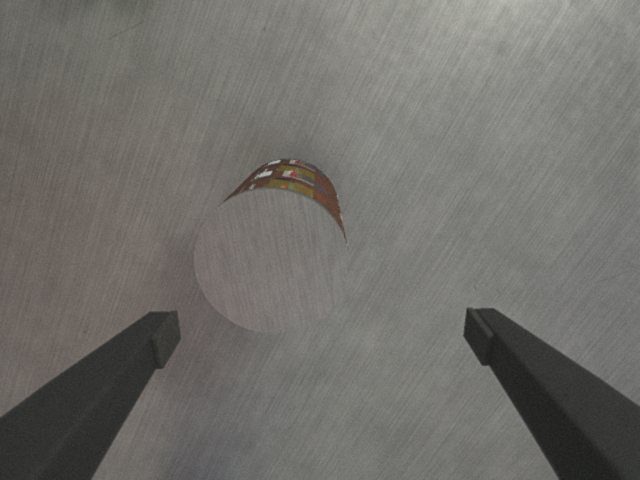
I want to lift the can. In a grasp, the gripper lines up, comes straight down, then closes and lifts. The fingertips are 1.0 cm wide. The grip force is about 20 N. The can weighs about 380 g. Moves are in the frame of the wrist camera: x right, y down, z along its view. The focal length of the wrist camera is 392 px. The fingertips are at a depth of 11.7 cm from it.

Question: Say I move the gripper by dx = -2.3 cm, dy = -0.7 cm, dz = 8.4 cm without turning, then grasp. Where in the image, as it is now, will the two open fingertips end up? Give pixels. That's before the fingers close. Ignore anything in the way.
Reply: [192, 275] and [358, 273]

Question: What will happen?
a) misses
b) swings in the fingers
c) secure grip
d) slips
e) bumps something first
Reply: c
